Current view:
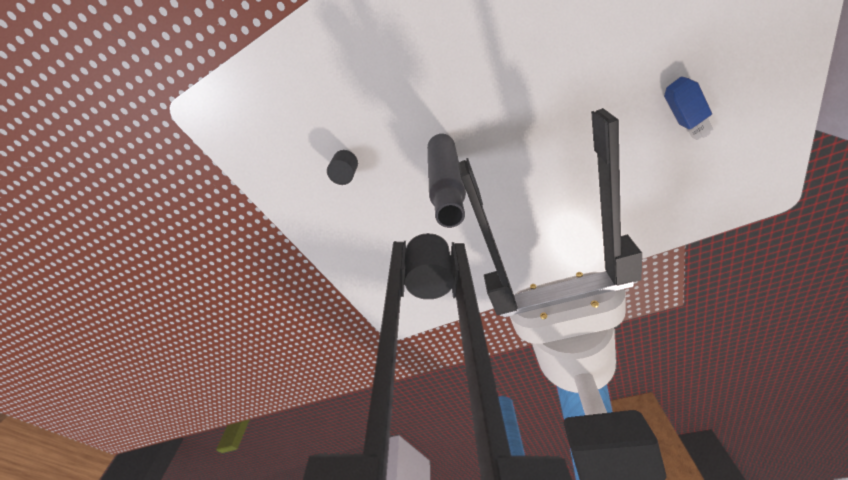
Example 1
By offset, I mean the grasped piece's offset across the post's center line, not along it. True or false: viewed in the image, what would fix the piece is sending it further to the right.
True

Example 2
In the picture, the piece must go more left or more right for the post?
More right
